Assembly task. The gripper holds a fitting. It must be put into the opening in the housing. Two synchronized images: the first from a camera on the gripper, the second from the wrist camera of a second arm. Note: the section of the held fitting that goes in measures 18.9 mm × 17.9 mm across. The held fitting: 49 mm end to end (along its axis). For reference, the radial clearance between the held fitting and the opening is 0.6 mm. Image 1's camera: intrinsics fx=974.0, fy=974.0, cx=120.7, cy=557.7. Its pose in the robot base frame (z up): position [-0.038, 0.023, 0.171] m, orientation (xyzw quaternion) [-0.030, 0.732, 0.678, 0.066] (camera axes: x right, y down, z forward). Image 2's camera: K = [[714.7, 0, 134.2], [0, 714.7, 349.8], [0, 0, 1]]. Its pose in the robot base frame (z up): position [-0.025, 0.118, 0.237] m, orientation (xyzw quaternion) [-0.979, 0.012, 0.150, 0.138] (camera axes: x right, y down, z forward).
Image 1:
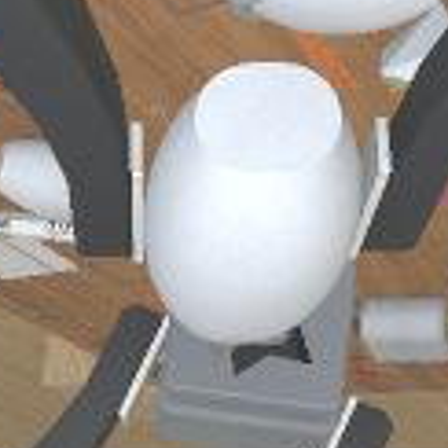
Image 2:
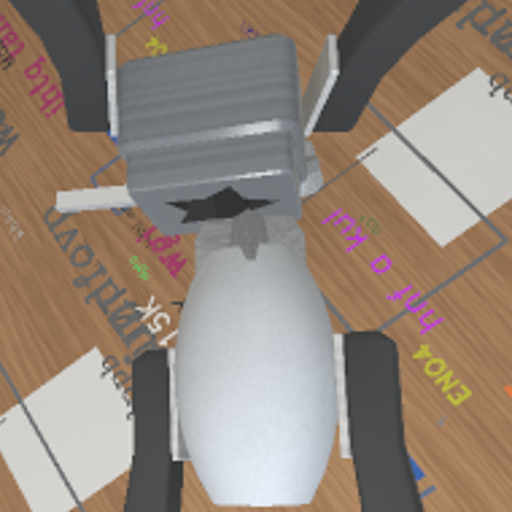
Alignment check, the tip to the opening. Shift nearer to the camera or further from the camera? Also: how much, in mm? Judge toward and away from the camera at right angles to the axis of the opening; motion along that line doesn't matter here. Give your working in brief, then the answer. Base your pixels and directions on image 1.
Image 1: tip at (231, 318), opening at (262, 320)
Image 2: tip at (247, 223), opening at (219, 208)
Let g be the gap along the axis, d the offset away from image 1's camera, and s the offset to the right in image 1
s ≈ -5.1 mm
In image 1 it looks -0.8 mm out along the axis: 0.45 g + 0.89 d + 0.03 s = -0.8
In image 2 it looks 2.9 mm out along the axis: 0.95 g + 0.33 d + 0.03 s = 2.9
Solving: g = 4.2 mm, d = -2.9 mm
So: Further, 2.9 mm
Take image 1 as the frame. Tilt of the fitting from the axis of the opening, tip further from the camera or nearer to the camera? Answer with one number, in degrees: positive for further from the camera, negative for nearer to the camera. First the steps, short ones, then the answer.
Tip at (231, 318)
30 mm back along its center line: (250, 212)
If it were straight, that would be at (250, 212)
The difference has a component of 0.0 px nearer to the camera
At about 6.94 px/mm, that's 0.0 / 6.94 = 0.0 mm
Its back end leans asin(0.0 / 30) = 0° that way
So: 0
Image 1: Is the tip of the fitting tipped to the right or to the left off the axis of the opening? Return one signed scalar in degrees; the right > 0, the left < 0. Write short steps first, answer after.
Tip at (231, 318)
30 mm back along its center line: (250, 212)
If it were straight, that would be at (250, 212)
The difference has a component of 0.0 px to the right
At about 7.72 px/mm, that's 0.0 / 7.72 = 0.0 mm
Its back end leans asin(0.0 / 30) = 0° that way
So: 0
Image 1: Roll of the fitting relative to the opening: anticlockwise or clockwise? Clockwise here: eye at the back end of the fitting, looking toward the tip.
Anticlockwise
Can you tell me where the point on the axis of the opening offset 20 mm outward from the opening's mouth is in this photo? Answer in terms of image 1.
(278, 257)
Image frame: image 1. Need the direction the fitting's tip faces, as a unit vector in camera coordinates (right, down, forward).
[0.03, 0.22, 0.98]
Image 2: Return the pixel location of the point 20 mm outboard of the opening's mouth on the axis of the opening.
(224, 314)
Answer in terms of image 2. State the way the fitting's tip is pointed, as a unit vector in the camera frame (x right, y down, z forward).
[-0.02, -0.99, 0.14]
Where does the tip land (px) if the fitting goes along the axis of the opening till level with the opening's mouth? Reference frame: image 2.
(246, 200)
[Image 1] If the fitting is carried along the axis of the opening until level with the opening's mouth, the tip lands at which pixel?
(228, 330)
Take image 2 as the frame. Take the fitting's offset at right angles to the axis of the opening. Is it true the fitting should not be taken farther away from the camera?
No
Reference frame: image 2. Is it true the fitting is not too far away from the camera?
Yes
